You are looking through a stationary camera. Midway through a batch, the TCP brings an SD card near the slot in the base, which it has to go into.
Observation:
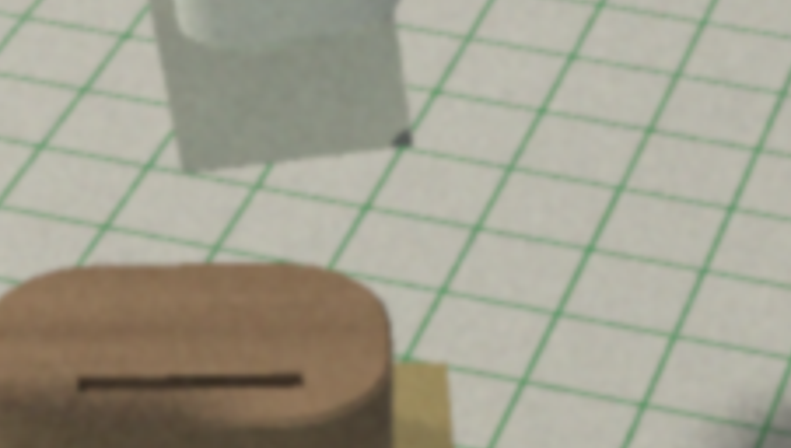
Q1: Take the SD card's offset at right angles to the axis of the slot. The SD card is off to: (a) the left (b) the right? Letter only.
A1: b

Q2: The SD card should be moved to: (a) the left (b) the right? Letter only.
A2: a

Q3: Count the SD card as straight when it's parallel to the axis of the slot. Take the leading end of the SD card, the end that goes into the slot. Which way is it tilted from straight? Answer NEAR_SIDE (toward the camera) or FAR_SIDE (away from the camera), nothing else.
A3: NEAR_SIDE

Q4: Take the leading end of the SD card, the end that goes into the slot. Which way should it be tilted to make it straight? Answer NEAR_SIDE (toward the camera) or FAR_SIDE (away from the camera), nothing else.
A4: FAR_SIDE

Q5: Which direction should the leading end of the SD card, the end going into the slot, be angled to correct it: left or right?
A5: left
